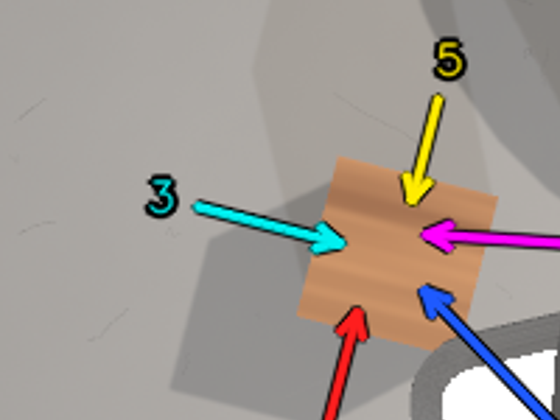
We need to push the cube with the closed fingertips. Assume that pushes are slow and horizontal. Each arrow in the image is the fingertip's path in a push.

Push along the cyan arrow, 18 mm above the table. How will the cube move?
It slides along with almost no turn.
